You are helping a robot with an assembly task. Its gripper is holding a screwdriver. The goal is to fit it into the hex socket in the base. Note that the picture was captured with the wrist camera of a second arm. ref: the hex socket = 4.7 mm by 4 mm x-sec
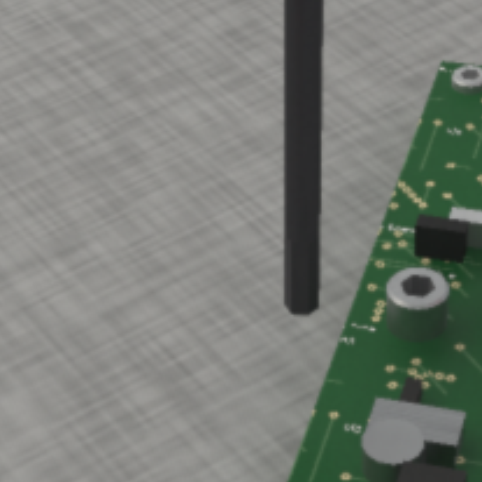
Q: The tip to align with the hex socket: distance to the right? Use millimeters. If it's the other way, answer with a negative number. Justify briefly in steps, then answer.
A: Tip at (301, 308), hex socket at (417, 285)
Gap along the axis ≈ 7.7 mm
Pushed straight in, it lands at (303, 356)
Its miss has a component of 114.2 px to the left
Scale that way ≈ 8.05 px/mm
Offset = 114.2 / 8.05 = 14.2 mm
Final answer: 14.2
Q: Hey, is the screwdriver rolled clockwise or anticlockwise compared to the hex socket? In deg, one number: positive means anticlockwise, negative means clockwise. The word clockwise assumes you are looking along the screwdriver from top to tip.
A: 7
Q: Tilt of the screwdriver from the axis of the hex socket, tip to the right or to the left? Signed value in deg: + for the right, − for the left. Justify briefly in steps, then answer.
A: Tip at (301, 308)
30 mm back along its center line: (303, 67)
If it were straight, that would be at (294, 91)
The difference has a component of 7.1 px to the right
At about 9.46 px/mm, that's 7.1 / 9.46 = 0.8 mm
Its top leans asin(0.8 / 30) = 2° that way, so its tip points to the left
Final answer: -2
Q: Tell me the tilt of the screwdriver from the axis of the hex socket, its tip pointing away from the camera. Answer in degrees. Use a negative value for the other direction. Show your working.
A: If it were straight, the screwdriver would be seen about 49° from end-on
It's seen about 58° from end-on
Its top leans 58 - 49 = 9° further from the camera, so its tip points nearer to the camera
Final answer: -9
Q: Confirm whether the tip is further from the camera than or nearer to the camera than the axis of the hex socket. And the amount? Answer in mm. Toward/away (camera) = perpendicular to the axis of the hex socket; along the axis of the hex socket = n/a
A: nearer, 12.9 mm
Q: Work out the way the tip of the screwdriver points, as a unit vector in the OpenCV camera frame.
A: [0.02, 0.76, 0.65]
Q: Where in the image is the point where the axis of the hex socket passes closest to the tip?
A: (419, 237)
